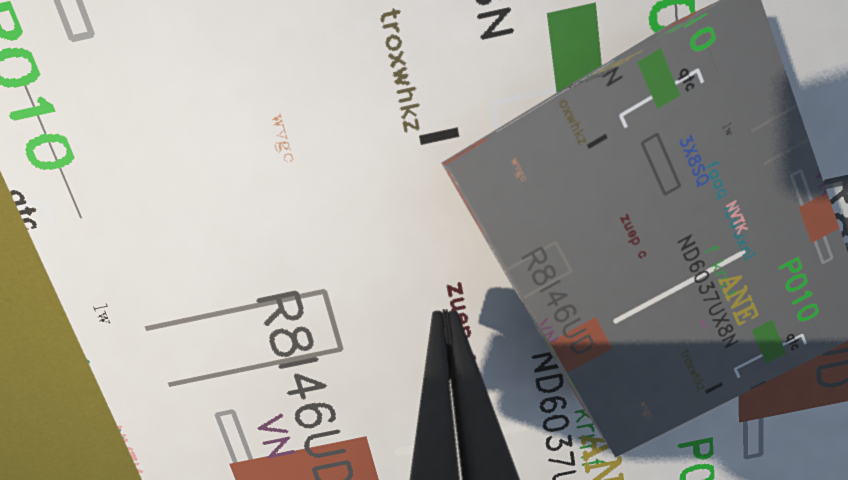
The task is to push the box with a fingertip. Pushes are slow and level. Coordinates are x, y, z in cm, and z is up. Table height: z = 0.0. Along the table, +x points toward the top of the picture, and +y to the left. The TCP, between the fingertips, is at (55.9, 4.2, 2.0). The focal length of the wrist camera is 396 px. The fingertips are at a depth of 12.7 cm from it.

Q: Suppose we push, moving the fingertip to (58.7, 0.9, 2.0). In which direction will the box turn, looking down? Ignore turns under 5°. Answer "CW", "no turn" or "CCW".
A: CW
